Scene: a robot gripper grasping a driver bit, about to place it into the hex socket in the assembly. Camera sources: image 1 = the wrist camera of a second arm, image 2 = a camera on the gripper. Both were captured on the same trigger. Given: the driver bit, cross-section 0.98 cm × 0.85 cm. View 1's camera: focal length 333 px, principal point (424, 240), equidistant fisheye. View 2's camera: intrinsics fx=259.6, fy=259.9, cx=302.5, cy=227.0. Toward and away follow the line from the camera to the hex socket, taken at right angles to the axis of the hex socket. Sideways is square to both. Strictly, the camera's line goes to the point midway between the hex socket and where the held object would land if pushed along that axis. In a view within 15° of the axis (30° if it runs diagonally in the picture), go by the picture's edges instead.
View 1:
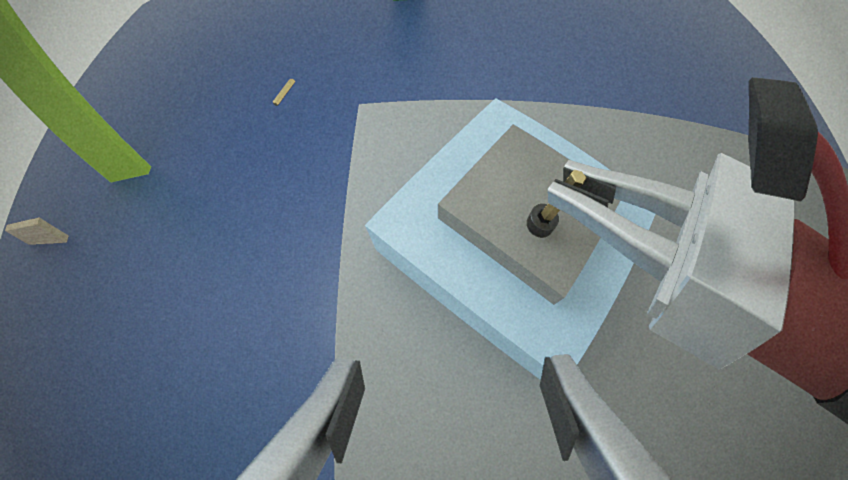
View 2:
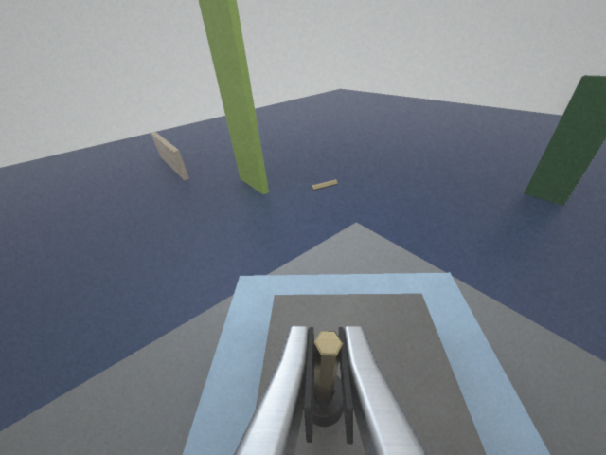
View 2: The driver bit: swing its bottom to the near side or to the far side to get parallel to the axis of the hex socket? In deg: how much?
5° to the near side
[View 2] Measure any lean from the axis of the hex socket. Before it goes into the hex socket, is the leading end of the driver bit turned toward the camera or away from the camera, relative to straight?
away
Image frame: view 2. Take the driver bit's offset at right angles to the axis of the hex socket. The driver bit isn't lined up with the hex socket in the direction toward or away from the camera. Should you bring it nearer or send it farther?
Farther
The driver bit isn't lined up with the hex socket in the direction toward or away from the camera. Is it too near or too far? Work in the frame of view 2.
Too near
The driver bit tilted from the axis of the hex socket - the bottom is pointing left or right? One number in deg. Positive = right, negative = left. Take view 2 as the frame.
-3
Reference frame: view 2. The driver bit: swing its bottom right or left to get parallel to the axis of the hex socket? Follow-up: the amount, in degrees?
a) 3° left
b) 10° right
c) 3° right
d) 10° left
c
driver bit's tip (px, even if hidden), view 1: (547, 214)
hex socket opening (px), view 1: (545, 216)
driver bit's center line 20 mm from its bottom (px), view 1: (559, 200)
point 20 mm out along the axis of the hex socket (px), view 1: (554, 201)
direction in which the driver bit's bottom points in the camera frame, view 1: [-0.06, 0.39, 0.92]
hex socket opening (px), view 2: (323, 391)
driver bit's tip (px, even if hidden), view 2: (322, 389)
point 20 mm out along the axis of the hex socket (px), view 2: (321, 371)
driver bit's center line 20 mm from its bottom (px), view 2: (324, 373)
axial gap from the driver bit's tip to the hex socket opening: 3 mm
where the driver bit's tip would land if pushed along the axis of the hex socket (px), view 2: (323, 392)
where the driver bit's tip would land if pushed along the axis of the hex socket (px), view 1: (546, 217)
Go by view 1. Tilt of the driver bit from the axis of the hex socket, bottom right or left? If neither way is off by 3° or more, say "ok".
left
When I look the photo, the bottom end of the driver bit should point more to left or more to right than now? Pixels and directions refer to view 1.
right
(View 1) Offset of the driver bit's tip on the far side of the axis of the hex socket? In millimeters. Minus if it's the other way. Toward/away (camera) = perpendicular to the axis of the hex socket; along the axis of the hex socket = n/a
0
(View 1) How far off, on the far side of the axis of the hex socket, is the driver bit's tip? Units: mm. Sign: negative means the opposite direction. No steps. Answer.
0
